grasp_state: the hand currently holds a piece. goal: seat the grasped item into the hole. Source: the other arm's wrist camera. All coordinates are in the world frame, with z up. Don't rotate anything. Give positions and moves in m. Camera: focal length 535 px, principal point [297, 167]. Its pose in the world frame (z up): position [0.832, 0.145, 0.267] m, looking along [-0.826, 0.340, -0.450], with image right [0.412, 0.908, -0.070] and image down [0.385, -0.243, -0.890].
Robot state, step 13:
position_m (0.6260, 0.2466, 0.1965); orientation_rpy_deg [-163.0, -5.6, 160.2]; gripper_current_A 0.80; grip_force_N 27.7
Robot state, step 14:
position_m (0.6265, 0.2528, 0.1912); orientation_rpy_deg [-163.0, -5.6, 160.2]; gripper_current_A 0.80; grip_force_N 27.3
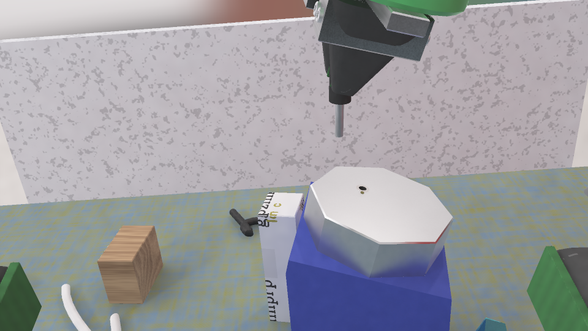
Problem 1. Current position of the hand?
(0.6265, 0.2528, 0.1912)

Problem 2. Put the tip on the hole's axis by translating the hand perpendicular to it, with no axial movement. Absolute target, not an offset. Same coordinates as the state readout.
(0.6155, 0.2822, 0.1867)

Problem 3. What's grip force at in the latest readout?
27.3 N

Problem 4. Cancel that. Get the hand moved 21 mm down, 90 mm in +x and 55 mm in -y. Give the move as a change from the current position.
(0.0900, -0.0550, -0.0210)
